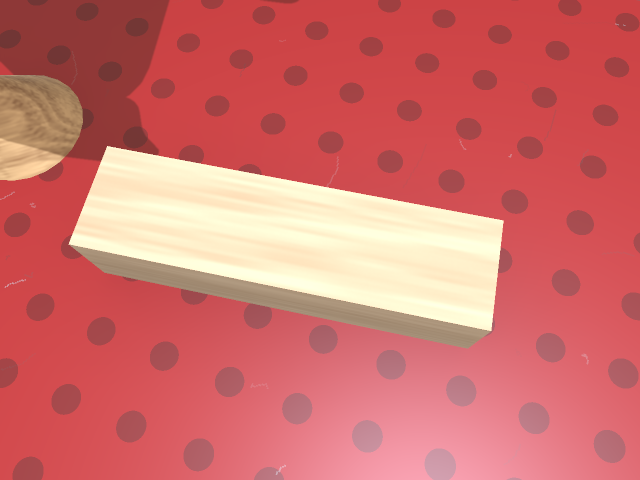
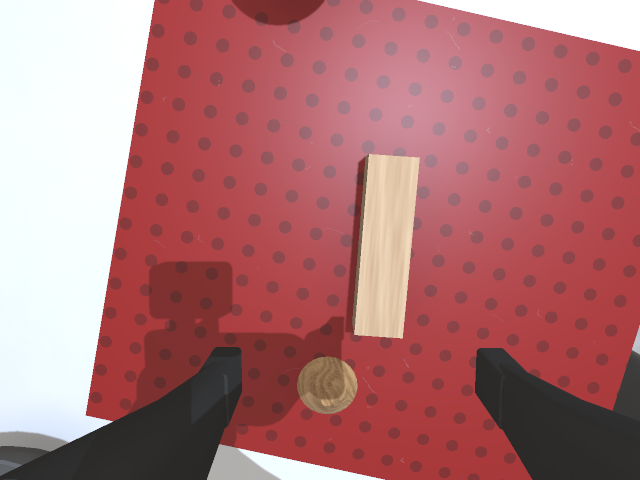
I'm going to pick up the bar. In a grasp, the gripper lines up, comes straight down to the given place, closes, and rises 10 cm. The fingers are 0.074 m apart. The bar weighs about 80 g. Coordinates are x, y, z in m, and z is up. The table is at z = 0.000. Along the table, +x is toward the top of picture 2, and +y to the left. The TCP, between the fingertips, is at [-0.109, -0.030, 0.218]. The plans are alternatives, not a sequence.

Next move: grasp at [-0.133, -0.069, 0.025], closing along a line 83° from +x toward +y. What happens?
It's held firmly, and lifts cleanly.

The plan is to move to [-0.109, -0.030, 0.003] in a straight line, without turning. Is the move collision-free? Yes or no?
No

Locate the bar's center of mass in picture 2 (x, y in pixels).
[383, 245]
